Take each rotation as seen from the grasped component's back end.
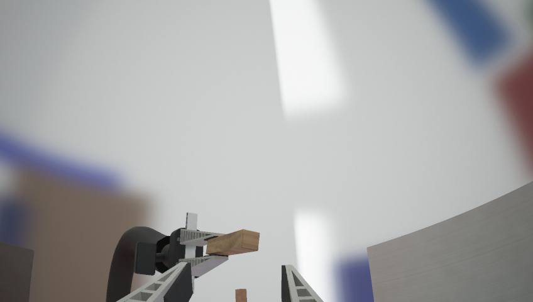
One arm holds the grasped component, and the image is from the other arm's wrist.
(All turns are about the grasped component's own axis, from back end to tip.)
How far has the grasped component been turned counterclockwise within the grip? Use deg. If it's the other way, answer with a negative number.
6
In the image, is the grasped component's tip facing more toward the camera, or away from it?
Toward
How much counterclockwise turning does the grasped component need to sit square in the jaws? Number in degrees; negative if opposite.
-6
